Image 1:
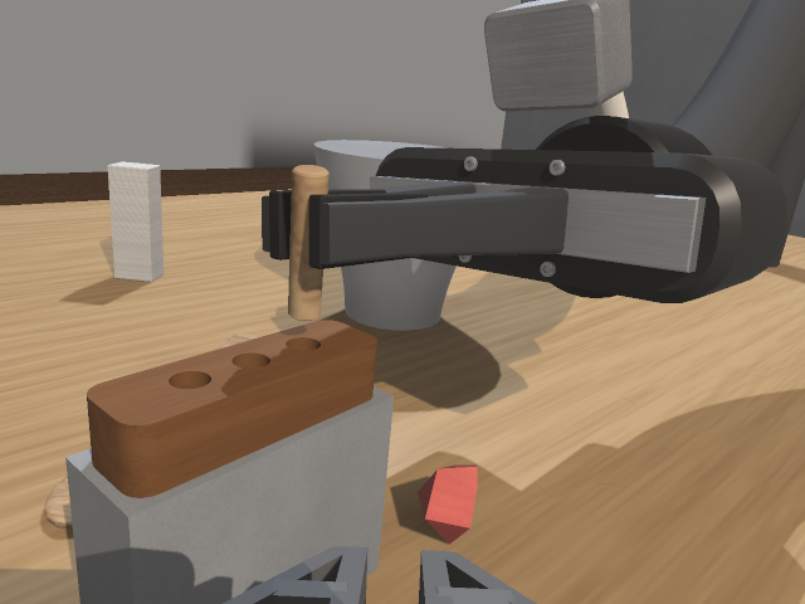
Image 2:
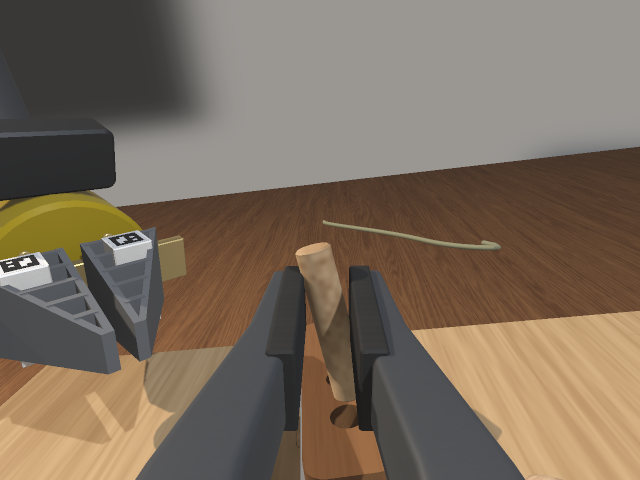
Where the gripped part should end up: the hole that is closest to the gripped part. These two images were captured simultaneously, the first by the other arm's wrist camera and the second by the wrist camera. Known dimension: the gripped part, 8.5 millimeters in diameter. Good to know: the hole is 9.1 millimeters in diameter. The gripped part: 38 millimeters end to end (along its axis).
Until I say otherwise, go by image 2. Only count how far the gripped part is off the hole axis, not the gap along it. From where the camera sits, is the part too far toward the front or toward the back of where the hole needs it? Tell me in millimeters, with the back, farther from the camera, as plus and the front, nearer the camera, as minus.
-1.2 mm
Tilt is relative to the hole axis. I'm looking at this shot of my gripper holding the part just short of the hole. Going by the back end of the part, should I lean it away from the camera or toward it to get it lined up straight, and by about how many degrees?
Toward the camera, 6°
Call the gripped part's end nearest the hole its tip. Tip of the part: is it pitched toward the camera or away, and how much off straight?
Toward, 6°
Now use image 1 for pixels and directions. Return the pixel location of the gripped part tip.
[304, 313]
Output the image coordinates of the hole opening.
[303, 344]
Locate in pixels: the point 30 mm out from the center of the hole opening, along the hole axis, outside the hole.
[307, 231]
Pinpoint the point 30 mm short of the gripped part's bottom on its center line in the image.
[309, 204]
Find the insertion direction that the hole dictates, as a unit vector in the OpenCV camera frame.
[-0.08, 0.94, 0.33]
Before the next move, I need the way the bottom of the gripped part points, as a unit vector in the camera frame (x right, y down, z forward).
[-0.11, 0.87, 0.47]
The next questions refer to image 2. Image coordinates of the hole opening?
[347, 416]
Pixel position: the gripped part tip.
[350, 392]
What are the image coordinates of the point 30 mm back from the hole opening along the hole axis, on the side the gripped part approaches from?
[334, 311]
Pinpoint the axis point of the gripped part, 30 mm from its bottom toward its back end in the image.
[321, 281]
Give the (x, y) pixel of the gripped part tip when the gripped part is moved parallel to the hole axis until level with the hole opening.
[353, 418]
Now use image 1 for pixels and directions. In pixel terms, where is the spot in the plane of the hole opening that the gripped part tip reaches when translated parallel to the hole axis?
[303, 341]
